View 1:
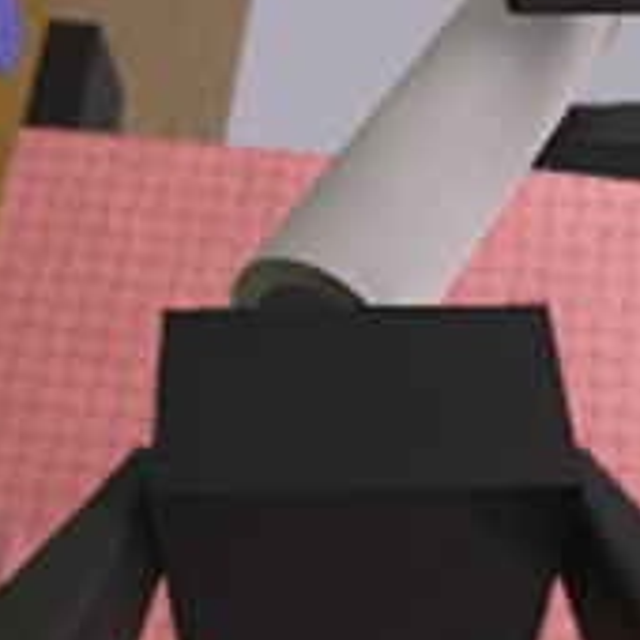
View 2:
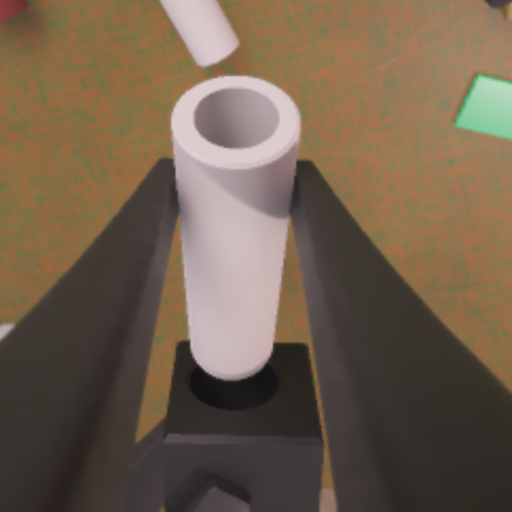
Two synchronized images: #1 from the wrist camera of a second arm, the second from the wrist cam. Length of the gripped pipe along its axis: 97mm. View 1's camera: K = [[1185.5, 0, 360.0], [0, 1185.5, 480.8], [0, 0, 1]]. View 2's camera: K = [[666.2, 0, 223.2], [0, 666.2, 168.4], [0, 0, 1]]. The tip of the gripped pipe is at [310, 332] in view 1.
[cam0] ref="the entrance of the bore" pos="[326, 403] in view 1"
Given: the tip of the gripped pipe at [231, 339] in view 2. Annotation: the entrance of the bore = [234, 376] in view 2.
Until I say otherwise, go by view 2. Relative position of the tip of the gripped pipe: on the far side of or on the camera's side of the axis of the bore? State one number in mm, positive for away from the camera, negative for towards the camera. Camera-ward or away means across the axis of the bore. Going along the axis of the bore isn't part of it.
1.9

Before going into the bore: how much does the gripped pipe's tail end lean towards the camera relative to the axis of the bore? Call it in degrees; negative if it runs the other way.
29

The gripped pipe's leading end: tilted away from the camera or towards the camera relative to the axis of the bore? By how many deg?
29 degrees away

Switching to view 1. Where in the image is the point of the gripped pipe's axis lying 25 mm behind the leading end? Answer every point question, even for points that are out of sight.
[388, 227]

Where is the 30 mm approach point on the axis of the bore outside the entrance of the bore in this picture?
[320, 250]

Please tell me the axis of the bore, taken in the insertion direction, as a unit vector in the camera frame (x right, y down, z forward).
[0.05, 0.80, -0.60]

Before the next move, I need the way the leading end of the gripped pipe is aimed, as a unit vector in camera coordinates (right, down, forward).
[-0.44, 0.70, -0.55]

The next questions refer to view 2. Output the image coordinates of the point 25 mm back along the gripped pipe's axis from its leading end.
[232, 299]

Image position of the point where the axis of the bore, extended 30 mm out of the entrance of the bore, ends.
[235, 293]

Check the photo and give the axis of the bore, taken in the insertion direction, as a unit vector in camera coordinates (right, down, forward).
[-0.01, 0.93, 0.36]

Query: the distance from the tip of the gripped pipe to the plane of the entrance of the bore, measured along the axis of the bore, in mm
12.2

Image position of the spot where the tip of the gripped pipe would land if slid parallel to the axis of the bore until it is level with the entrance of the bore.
[231, 372]

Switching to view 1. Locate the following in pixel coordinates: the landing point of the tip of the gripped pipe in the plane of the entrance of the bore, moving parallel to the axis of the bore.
[312, 398]
